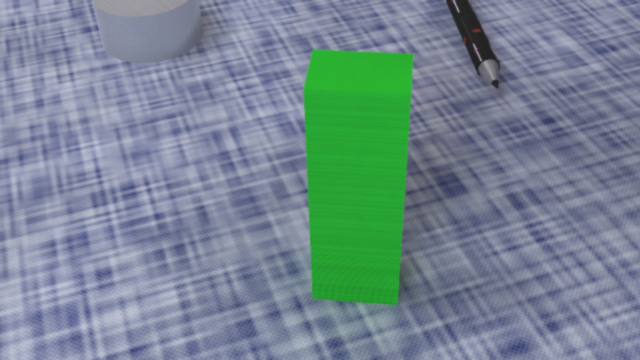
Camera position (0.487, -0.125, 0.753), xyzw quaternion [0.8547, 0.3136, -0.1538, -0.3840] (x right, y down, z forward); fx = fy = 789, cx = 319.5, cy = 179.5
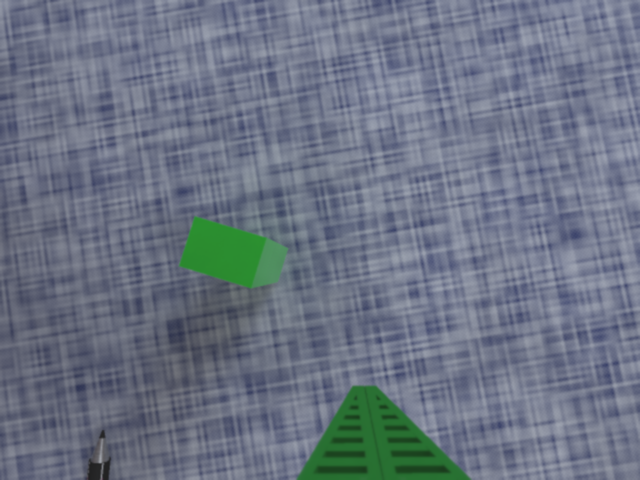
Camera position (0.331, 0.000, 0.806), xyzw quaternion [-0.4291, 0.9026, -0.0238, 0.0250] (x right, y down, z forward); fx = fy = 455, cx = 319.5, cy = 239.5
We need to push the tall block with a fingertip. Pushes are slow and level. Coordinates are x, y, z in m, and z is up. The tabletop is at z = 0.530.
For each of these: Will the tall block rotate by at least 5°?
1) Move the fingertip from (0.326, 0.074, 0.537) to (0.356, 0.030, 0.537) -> Yes
